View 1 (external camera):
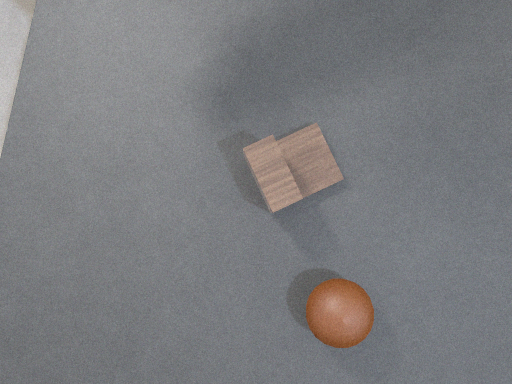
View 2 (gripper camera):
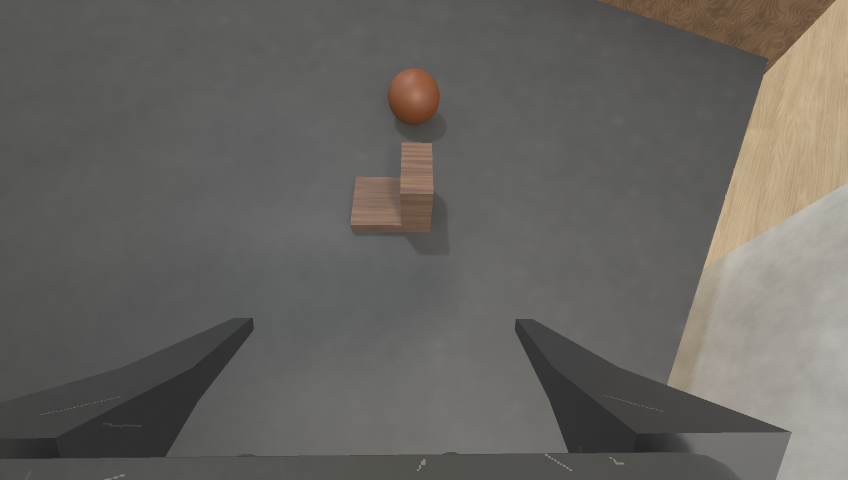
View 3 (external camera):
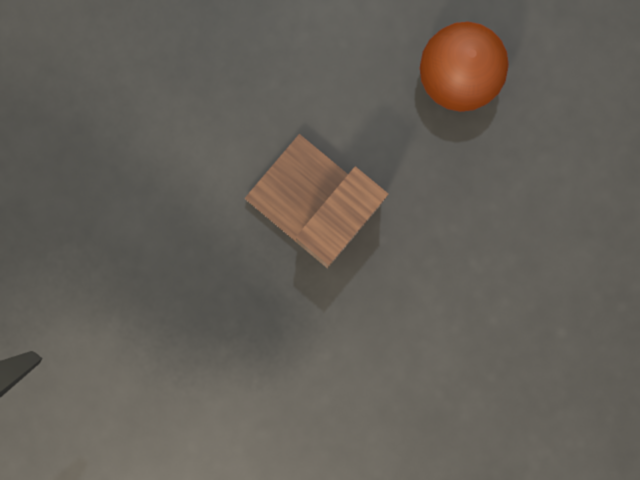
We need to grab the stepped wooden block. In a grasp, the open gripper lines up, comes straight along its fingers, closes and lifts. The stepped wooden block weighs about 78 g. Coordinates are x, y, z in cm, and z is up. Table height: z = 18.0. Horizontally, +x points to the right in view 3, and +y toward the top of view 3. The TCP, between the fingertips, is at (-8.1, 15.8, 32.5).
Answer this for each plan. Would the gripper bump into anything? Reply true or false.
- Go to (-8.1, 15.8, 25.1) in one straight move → false
